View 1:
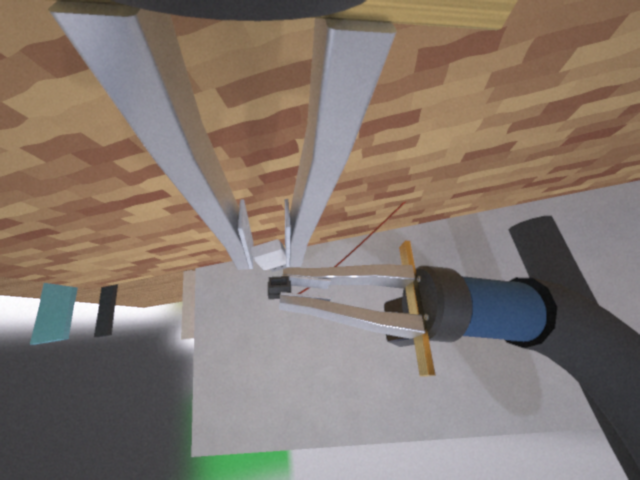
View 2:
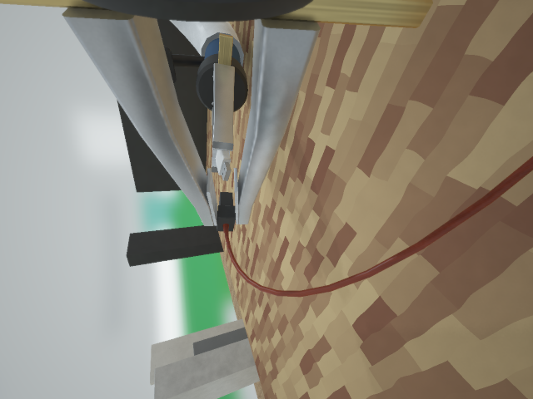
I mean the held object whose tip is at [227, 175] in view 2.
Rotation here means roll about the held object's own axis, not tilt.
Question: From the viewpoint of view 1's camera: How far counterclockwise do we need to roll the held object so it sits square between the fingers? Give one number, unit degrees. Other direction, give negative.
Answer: -12
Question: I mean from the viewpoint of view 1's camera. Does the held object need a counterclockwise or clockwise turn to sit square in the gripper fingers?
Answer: clockwise
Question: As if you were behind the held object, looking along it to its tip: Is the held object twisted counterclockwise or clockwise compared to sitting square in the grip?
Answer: counterclockwise
